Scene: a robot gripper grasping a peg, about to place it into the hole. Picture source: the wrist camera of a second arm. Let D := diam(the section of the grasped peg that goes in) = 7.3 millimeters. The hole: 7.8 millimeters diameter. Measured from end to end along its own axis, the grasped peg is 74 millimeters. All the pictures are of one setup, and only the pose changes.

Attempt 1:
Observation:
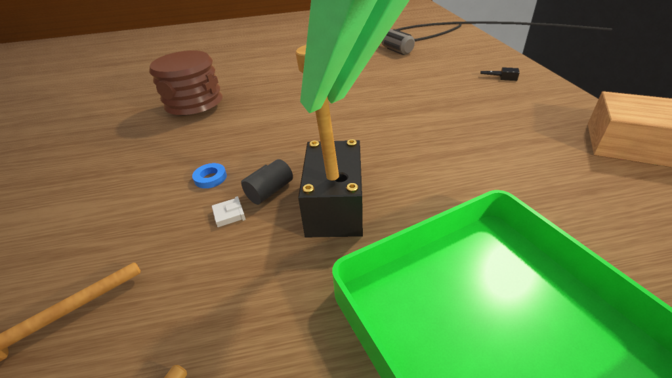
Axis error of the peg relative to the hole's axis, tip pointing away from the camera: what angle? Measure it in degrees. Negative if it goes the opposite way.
-1
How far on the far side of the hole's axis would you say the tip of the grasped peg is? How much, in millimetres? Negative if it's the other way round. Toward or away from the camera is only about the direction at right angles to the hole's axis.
-3.0
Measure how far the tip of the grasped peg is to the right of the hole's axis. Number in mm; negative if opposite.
-4.4
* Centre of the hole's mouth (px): (340, 177)

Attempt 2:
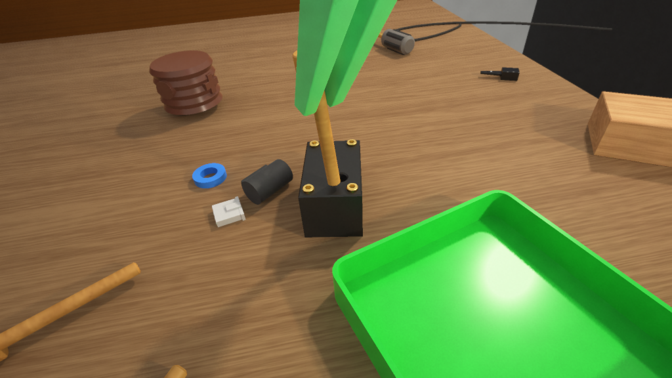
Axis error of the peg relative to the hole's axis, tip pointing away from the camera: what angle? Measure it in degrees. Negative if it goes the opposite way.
-3
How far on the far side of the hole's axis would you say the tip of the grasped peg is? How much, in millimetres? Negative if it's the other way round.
-8.5
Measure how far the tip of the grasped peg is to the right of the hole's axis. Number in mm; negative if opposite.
-3.8
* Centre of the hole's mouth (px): (340, 177)

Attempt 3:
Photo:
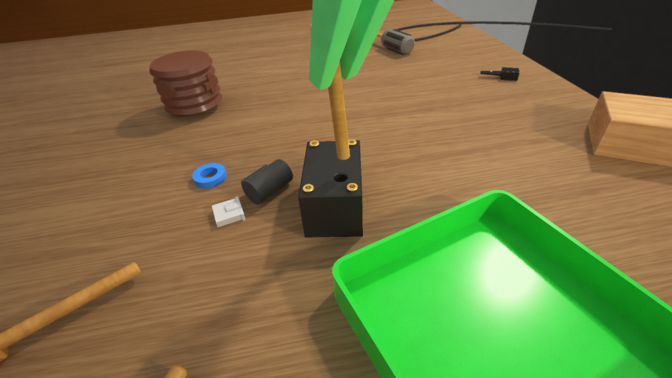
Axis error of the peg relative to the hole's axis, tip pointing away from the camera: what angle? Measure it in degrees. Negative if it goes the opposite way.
+1
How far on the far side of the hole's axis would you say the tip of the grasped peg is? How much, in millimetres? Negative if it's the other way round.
+2.7
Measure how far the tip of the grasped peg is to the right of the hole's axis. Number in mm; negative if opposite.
+2.7
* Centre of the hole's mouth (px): (340, 177)

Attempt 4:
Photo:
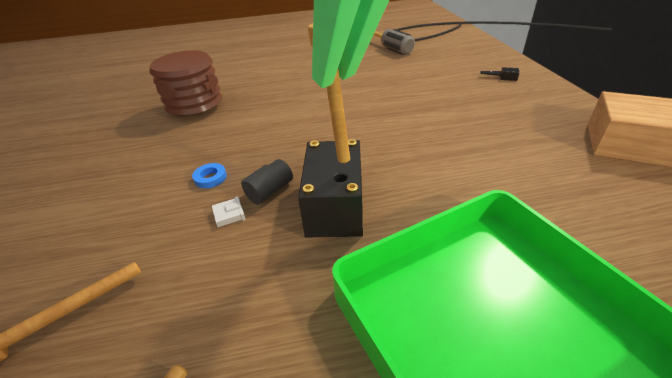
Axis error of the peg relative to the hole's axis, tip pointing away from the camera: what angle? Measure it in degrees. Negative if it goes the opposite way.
-6
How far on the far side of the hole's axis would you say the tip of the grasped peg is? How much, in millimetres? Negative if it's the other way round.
+2.1
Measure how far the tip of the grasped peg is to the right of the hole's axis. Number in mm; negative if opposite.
+2.8
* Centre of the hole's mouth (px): (340, 177)

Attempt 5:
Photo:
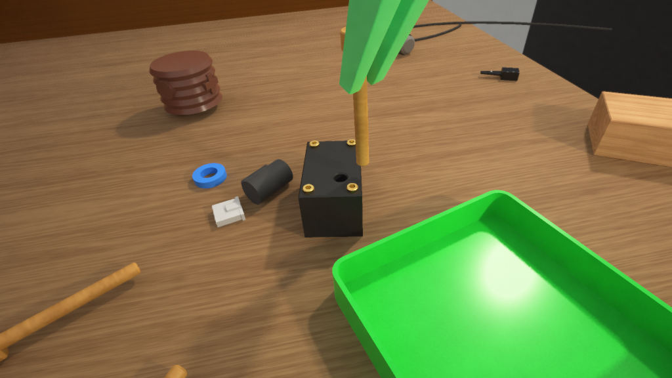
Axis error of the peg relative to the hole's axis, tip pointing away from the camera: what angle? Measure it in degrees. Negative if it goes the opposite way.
-2
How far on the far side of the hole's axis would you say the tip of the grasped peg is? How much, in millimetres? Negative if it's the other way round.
+1.7
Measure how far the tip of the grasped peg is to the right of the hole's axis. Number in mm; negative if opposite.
+13.4
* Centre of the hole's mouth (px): (340, 177)
